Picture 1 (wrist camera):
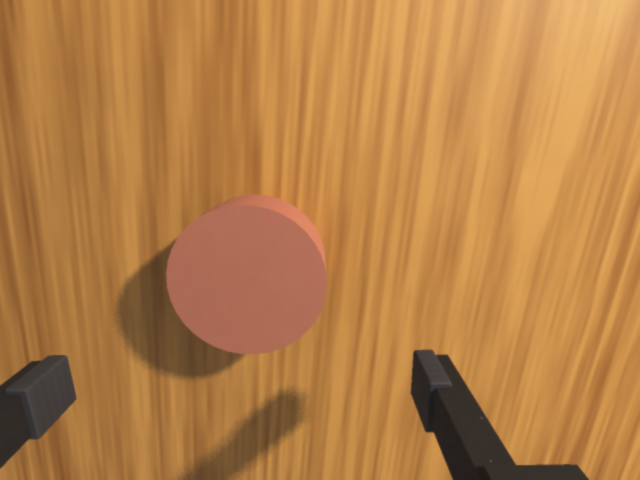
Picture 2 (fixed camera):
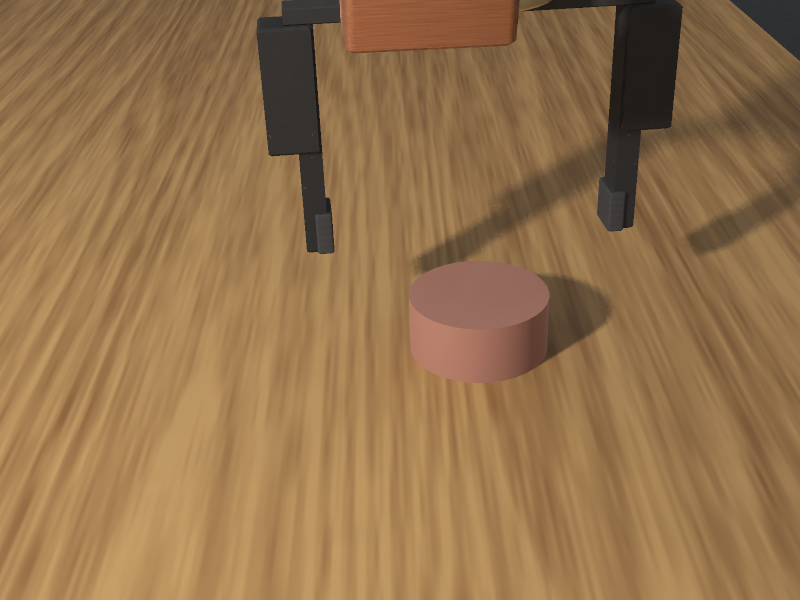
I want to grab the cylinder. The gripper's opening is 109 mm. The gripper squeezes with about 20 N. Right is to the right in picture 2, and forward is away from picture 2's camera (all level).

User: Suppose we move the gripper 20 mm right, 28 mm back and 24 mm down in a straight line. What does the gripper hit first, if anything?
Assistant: Nothing
